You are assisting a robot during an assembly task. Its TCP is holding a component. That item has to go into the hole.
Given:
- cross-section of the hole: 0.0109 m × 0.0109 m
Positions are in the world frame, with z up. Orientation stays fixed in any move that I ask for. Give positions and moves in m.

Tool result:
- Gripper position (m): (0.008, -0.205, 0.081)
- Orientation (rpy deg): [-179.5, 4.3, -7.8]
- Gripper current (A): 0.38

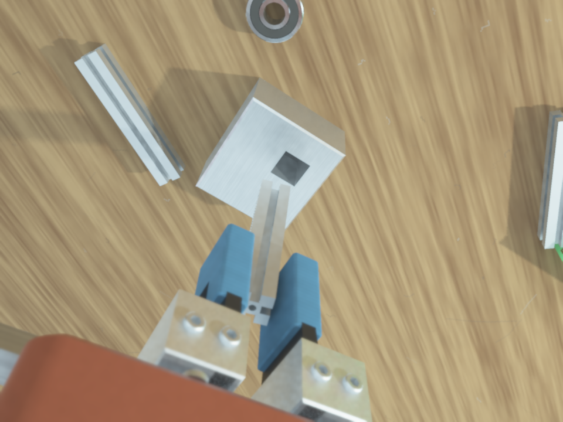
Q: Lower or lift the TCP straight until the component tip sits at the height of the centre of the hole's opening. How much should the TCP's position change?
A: (0.000, 0.000, -0.019)
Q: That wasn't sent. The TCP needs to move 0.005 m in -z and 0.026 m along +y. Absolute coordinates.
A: (0.008, -0.179, 0.076)
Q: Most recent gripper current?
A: 0.38 A
